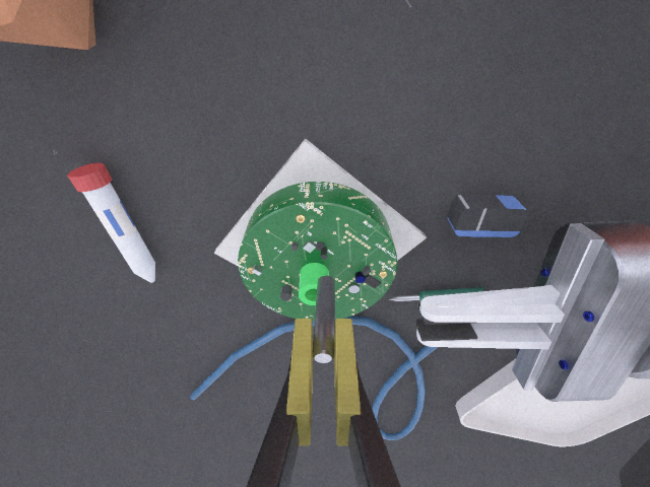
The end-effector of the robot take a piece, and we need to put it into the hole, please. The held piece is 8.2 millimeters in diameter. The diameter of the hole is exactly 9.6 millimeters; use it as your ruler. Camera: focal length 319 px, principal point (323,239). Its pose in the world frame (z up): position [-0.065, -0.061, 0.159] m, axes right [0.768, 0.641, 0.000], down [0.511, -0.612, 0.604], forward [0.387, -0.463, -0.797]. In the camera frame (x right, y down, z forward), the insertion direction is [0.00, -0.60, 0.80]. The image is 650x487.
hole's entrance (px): (313,295)
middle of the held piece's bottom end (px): (326,280)
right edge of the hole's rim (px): (323,295)
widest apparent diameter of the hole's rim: 18 px
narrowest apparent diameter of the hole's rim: 12 px
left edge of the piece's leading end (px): (319,280)
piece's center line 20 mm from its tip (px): (324,316)
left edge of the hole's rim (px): (304,295)
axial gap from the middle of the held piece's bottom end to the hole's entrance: 11.3 mm
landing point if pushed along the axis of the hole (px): (326,263)

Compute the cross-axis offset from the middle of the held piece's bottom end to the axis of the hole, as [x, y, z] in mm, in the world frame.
[9.1, -20.9, 0.0]

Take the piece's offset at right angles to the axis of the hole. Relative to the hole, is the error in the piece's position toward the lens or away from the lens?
Toward the lens

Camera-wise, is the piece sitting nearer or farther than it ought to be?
nearer

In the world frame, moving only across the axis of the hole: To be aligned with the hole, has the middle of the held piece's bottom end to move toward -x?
no

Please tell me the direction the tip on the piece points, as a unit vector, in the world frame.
[0.01, 0.05, -1.00]

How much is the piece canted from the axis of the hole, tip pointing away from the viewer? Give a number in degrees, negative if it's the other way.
-2

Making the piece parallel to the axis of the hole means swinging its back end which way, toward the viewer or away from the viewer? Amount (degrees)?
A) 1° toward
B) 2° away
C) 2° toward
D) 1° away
C

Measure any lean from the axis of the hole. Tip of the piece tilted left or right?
Right

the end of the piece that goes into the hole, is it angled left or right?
right
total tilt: 3°
